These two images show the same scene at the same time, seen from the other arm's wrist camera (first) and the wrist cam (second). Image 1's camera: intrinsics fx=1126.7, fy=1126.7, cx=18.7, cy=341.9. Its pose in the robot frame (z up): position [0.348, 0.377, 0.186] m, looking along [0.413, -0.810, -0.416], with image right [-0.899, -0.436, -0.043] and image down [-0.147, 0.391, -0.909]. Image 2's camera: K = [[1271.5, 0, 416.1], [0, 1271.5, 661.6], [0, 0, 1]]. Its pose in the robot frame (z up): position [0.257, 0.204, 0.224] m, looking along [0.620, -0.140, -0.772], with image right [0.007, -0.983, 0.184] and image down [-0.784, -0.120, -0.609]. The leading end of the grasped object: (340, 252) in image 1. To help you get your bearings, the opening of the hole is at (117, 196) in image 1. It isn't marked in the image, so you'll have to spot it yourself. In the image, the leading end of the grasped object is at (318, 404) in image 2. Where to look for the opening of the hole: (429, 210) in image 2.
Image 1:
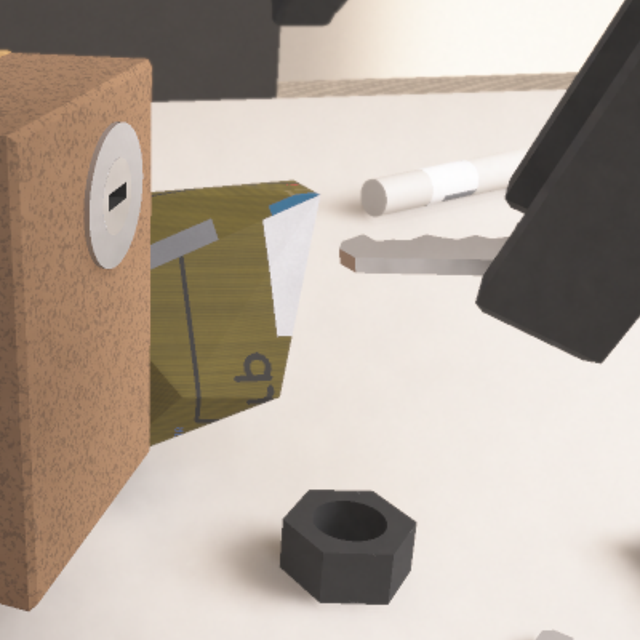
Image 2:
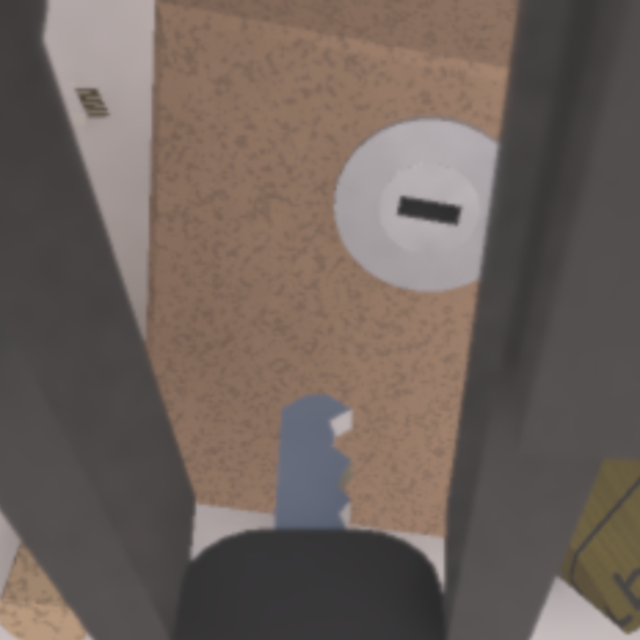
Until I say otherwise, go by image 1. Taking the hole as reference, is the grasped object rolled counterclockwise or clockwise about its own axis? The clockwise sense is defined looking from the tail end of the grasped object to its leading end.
Counterclockwise
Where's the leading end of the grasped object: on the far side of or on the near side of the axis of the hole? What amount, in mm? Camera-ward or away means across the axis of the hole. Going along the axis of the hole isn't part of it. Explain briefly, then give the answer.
Image 1: leading end at (340, 252), hole at (117, 196)
Image 2: leading end at (318, 404), hole at (429, 210)
Let g be the gap along the axis, d the offset away from image 1's camera, and s the offset downward in image 1
s ≈ 5.6 mm
In image 1 it looks 37.3 mm out along the axis: 0.94 g + 0.35 d = 37.3
In image 2 it looks -13.6 mm across the axis (right is positive): 0.86 d - 0.5 s = -13.6
Solving: g = 44.4 mm, d = -12.6 mm
So: 12.6 mm to the near side
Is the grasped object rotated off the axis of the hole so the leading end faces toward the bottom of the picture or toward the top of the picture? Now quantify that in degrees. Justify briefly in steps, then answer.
Leading end at (340, 252)
20 mm back along its center line: (472, 254)
If it were straight, that would be at (470, 267)
The difference has a component of 12.7 px toward the top of the picture
At about 6.44 px/mm, that's 12.7 / 6.44 = 2.0 mm
Its tail end leans asin(2.0 / 20) = 6° that way, so its leading end points toward the bottom of the picture
So: 6° down
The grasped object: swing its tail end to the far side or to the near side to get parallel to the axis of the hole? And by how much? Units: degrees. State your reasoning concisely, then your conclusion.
If it were straight, the grasped object would be seen about 81° from end-on
It's seen about 80° from end-on
Its tail end leans 81 - 80 = 1° to the near side, so its leading end points to the far side
So: 1° to the far side
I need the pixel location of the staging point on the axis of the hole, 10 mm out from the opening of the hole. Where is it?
(167, 201)
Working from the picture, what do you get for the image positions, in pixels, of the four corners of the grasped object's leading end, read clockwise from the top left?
(341, 241), (342, 256), (339, 263), (339, 248)
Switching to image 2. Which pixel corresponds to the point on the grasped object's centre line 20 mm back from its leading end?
(315, 508)
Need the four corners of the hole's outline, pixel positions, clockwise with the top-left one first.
(400, 195), (462, 205), (457, 225), (396, 215)
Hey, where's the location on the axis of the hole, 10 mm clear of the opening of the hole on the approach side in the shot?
(429, 250)
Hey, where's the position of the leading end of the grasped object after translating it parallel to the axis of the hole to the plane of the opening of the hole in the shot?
(335, 201)
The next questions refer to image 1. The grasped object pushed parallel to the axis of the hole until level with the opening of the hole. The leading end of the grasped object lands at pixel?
(89, 224)
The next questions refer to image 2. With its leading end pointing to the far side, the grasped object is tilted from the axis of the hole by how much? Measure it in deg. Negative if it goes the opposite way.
5
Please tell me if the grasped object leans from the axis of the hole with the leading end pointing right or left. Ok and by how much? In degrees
2° left
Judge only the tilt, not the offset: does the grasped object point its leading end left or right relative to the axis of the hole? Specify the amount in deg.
2° left
